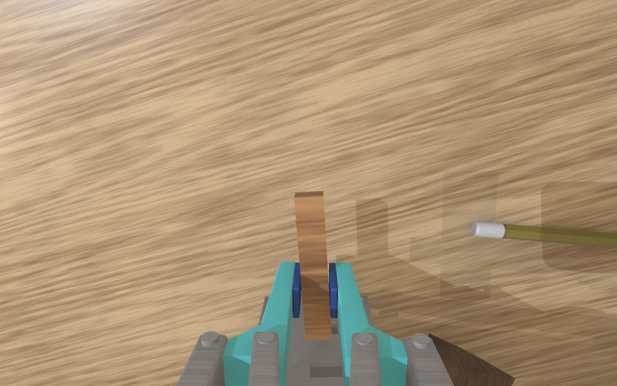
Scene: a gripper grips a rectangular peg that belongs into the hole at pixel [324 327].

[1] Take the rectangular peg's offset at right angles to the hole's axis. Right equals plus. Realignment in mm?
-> 2.5 mm
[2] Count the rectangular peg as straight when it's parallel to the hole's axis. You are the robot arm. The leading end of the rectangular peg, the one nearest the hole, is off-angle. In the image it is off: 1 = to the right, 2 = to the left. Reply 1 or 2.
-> 1
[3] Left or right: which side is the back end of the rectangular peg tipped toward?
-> Left
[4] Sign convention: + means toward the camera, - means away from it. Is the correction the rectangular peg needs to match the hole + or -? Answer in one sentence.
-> The correction is -.
